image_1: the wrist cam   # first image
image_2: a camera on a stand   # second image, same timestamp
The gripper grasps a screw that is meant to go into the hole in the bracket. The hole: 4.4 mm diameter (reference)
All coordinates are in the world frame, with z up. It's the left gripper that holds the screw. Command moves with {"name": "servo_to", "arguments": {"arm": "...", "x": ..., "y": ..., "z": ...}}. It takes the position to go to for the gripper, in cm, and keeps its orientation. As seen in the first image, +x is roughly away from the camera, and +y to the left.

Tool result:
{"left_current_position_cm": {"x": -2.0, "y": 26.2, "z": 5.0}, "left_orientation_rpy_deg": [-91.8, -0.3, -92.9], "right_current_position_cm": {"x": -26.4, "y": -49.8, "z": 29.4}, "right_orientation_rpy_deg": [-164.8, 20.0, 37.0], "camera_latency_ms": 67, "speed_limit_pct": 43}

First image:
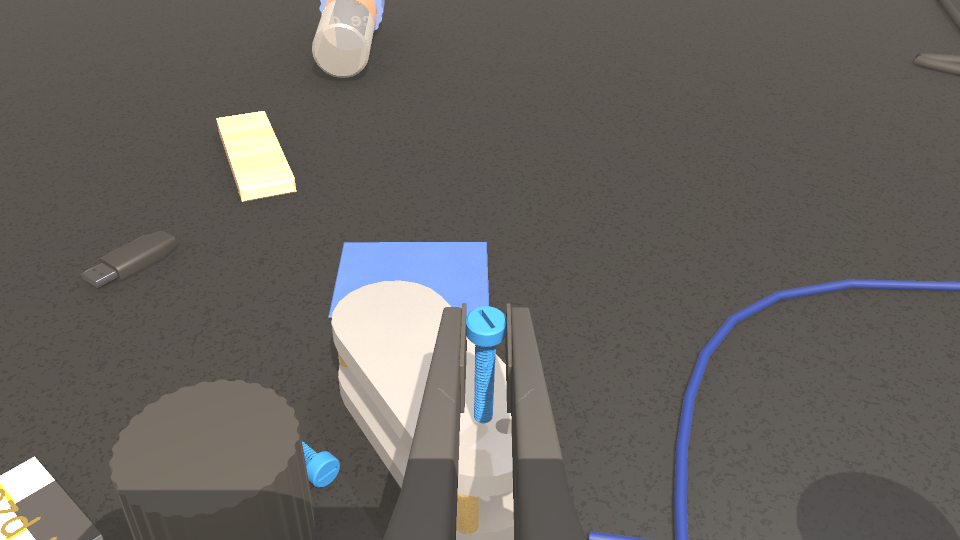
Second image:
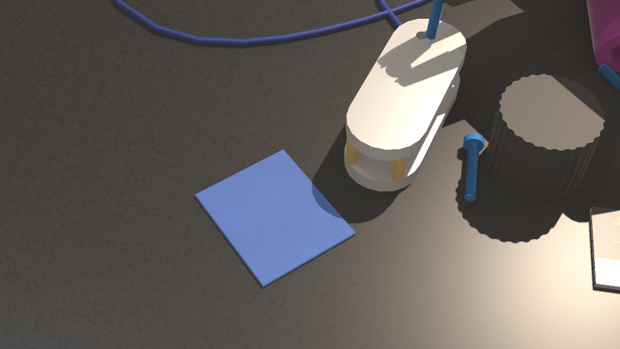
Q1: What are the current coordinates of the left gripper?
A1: {"x": -2.0, "y": 26.2, "z": 5.0}
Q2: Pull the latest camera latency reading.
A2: 67 ms
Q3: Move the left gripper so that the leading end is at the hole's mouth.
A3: {"name": "servo_to", "arguments": {"arm": "left", "x": -2.0, "y": 25.7, "z": 4.7}}
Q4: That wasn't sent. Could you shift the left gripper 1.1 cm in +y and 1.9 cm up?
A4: {"name": "servo_to", "arguments": {"arm": "left", "x": -2.0, "y": 27.3, "z": 6.9}}
